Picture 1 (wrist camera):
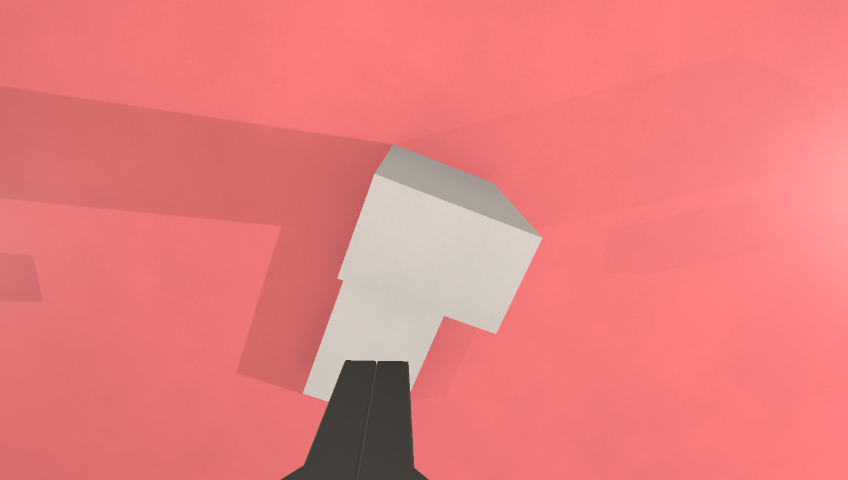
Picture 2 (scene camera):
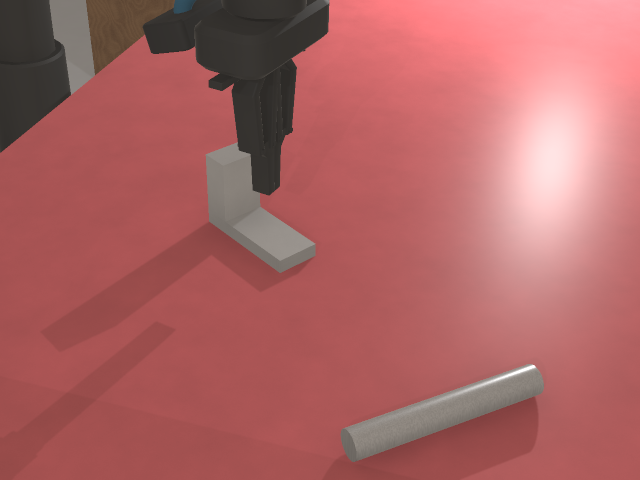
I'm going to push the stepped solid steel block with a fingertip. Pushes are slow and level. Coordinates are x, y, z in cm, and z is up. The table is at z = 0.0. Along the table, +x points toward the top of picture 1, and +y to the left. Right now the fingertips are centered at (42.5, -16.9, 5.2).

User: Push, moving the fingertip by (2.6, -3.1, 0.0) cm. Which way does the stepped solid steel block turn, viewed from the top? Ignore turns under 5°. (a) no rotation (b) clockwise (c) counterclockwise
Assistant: c

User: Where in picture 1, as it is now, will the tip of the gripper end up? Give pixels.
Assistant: (496, 295)

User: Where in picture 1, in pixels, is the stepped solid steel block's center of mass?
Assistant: (413, 261)

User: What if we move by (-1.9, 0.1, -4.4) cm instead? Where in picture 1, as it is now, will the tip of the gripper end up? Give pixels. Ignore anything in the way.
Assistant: (386, 358)

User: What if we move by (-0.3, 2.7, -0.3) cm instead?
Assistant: (278, 390)

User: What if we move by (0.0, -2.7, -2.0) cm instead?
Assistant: (469, 348)

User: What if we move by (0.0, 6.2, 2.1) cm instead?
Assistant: (84, 445)

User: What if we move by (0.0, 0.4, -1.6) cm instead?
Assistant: (367, 355)
